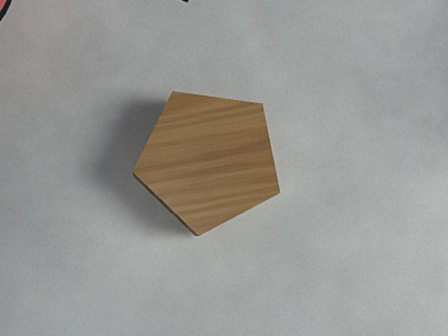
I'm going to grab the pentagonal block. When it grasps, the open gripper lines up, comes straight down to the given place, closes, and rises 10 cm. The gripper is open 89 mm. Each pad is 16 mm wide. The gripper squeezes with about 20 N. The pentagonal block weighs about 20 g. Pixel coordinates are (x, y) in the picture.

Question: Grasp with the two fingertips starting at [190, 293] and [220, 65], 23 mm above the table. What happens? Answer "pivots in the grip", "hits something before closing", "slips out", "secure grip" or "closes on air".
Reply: closes on air
